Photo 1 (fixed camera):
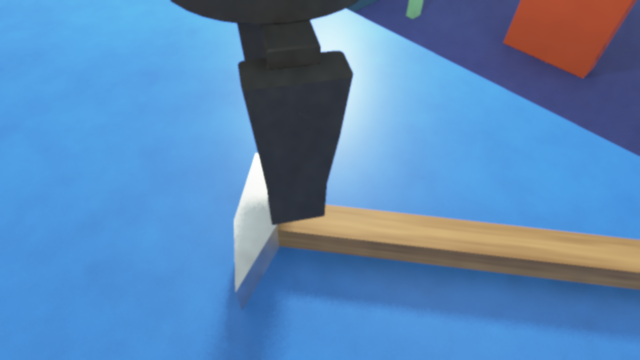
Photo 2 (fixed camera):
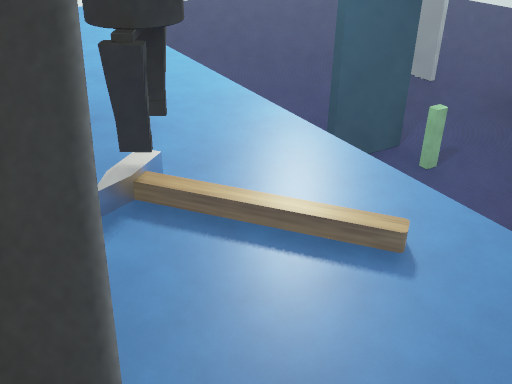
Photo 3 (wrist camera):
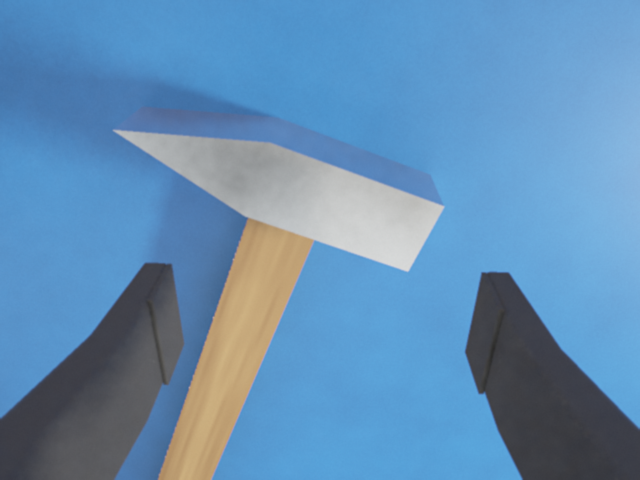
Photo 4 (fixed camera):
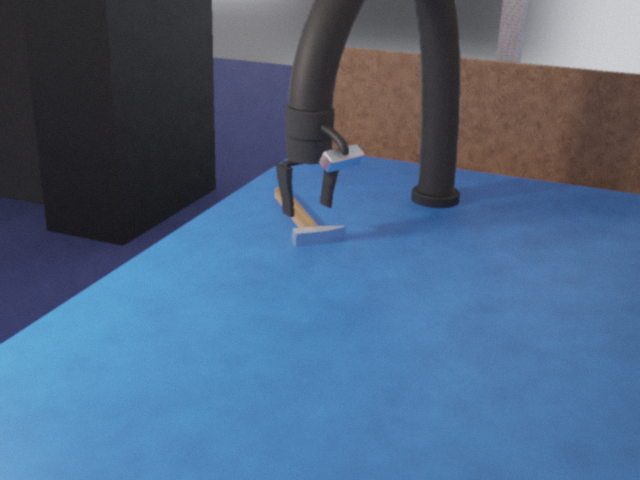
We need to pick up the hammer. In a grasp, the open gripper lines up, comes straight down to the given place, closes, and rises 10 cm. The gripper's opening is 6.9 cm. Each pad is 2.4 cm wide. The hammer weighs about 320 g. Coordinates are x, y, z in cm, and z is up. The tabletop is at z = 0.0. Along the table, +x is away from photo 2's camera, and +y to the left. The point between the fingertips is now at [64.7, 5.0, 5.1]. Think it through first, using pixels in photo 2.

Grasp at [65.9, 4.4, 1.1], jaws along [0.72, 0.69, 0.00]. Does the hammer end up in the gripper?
Open fingertips: [136, 157] and [182, 183]
Their height above the table: 1.1 cm
Way in: a finger hits the hammer at [181, 177].
Answer: No.
